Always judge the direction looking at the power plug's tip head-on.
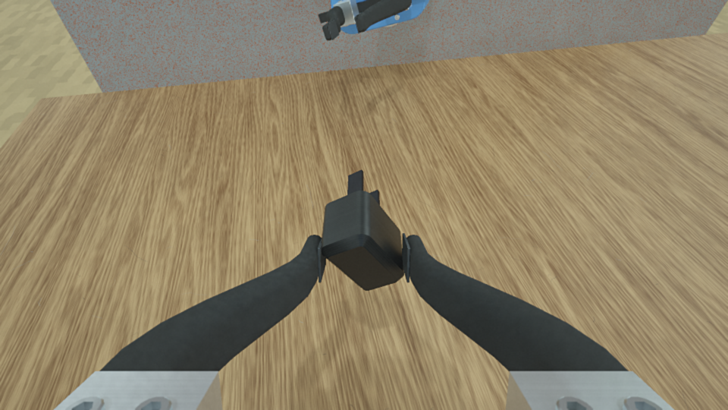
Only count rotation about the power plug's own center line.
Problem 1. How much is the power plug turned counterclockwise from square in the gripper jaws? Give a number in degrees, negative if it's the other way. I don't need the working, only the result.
-31
